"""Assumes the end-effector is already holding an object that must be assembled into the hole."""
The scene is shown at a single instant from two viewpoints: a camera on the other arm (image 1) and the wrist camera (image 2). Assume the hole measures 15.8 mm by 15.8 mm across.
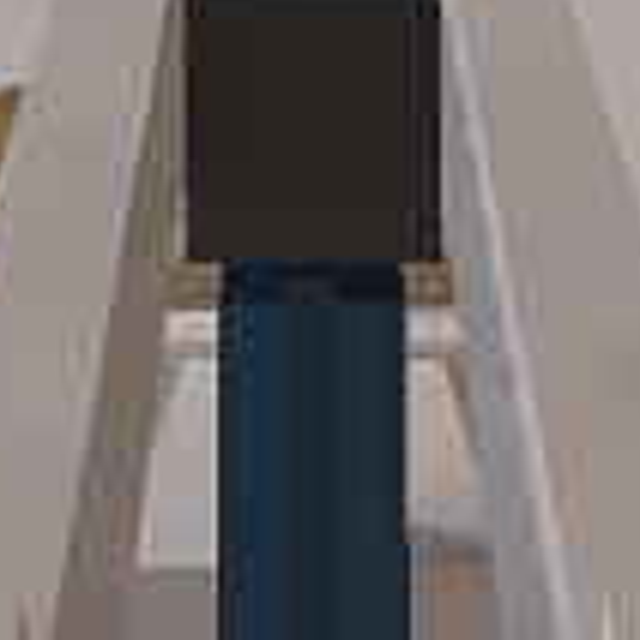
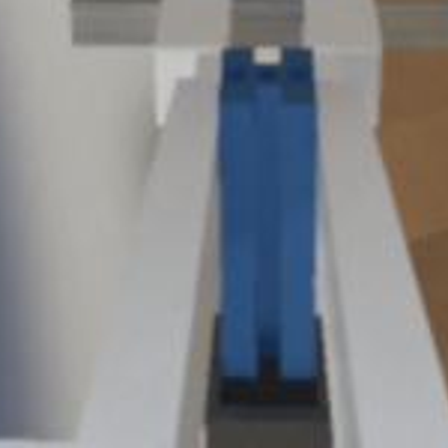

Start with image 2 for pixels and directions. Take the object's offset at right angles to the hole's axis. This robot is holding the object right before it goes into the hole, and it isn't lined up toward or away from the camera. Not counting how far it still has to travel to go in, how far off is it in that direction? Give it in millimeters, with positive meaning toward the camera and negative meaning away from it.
-1.8 mm
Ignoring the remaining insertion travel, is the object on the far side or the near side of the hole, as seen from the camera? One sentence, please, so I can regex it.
It is on the far side.
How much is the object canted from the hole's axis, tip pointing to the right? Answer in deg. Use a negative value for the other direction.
0
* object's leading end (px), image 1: [312, 262]
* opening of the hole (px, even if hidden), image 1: [312, 210]
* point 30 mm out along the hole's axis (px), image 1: [314, 588]
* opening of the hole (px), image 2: [268, 364]
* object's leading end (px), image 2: [268, 338]
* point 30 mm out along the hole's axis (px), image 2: [268, 212]
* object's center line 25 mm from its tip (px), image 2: [267, 212]
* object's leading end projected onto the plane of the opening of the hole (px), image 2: [268, 355]
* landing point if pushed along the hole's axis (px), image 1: [312, 219]
